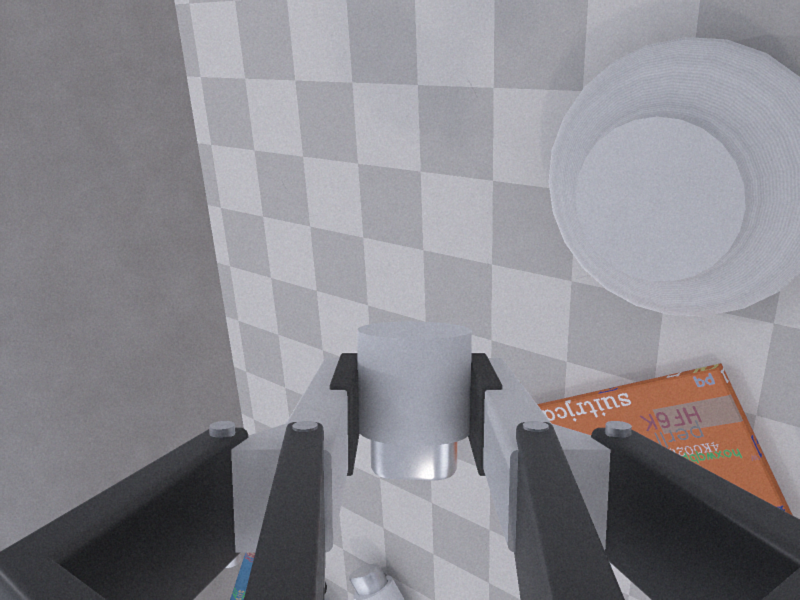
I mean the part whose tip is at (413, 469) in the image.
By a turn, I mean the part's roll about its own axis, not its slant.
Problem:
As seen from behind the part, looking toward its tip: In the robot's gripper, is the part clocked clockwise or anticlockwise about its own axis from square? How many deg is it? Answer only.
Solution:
clockwise, 5 deg
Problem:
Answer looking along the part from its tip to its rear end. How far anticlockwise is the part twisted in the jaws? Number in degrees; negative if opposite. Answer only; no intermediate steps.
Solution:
5
